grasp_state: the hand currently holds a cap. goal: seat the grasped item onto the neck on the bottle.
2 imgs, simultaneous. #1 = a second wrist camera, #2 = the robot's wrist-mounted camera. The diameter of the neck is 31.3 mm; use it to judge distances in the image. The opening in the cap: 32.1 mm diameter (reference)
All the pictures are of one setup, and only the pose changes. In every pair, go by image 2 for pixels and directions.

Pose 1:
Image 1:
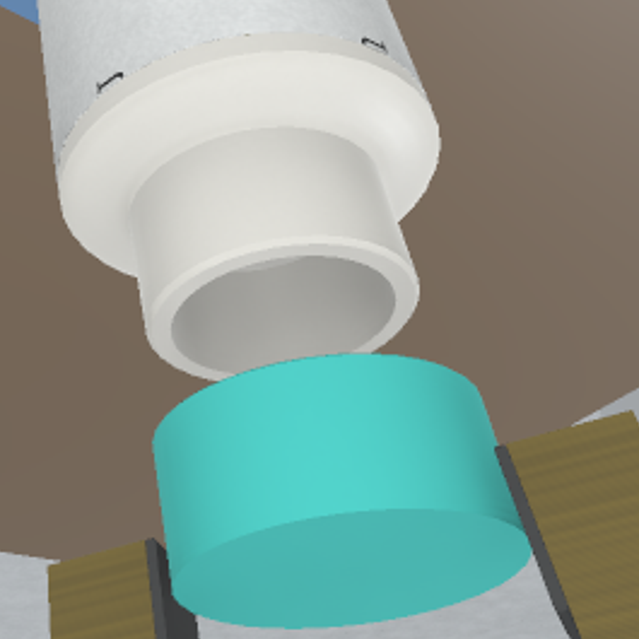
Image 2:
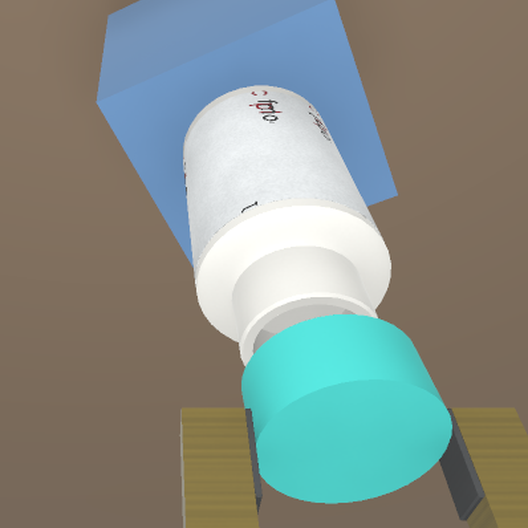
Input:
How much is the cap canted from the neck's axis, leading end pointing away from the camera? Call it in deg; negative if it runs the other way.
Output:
1
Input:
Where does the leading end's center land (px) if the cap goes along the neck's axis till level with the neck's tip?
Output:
(315, 333)

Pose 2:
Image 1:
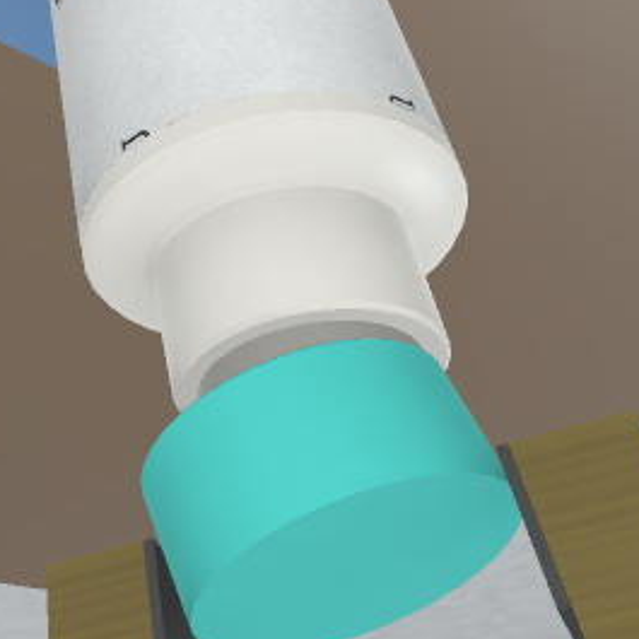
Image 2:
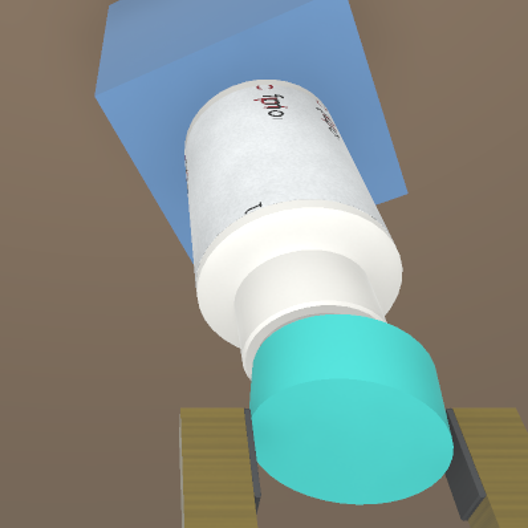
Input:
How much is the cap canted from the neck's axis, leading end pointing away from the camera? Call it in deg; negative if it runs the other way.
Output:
5
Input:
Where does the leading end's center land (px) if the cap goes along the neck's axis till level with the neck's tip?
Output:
(334, 355)

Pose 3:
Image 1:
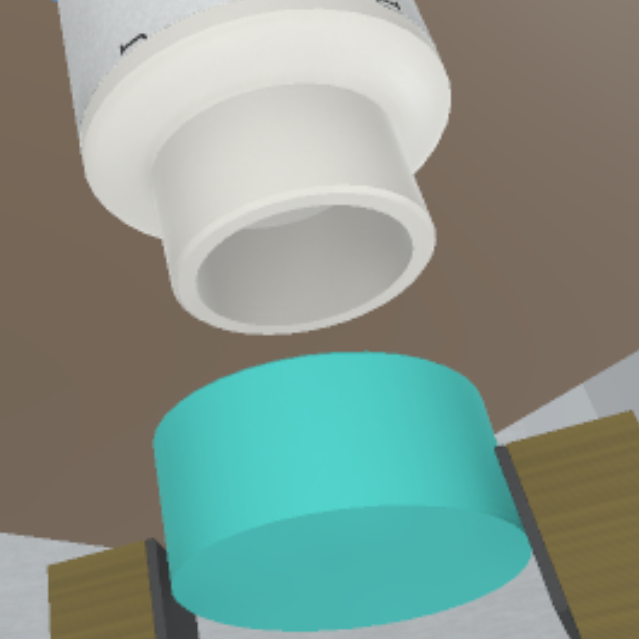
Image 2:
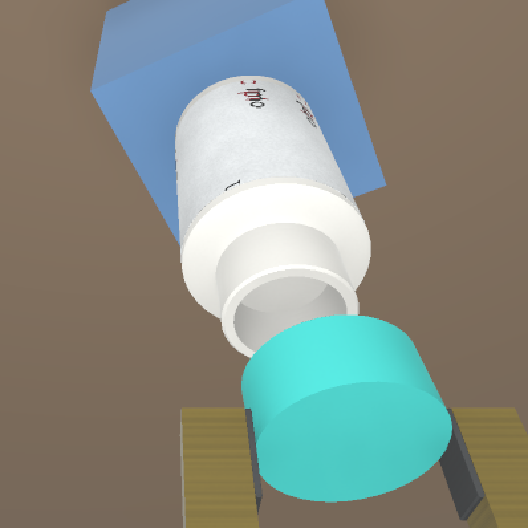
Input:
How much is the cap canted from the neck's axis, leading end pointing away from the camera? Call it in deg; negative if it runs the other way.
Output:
-1
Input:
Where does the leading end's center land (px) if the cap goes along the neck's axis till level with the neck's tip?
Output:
(310, 312)

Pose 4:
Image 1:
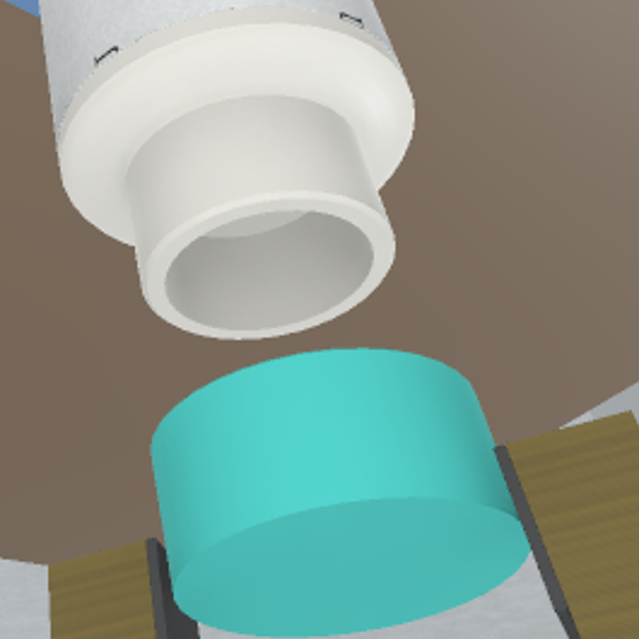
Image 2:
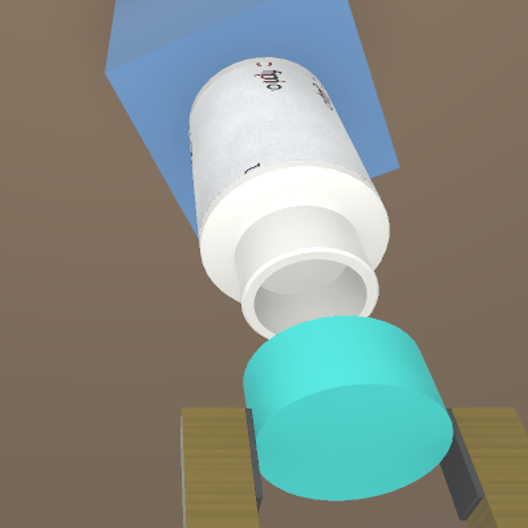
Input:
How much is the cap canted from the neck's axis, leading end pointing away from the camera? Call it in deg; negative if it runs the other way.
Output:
0
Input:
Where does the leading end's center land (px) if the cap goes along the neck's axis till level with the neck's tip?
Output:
(310, 301)
